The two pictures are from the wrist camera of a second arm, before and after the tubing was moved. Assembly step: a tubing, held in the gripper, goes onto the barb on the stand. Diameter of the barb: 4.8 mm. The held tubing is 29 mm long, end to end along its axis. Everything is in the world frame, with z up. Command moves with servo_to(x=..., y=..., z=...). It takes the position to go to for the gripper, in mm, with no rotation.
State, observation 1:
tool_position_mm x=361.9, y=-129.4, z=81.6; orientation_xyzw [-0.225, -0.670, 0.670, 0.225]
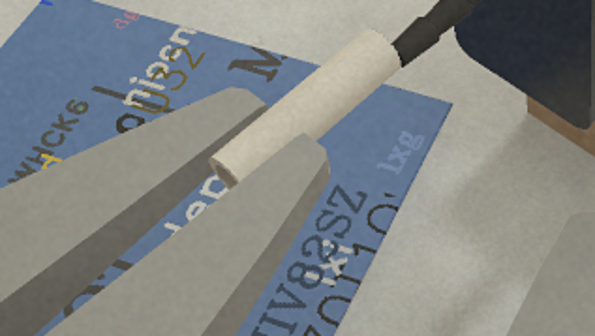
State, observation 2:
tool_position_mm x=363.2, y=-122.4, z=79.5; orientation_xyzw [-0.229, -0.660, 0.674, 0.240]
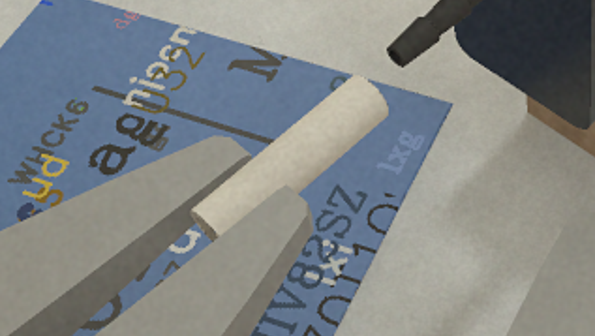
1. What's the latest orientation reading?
[-0.229, -0.660, 0.674, 0.240]

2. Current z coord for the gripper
79.5 mm
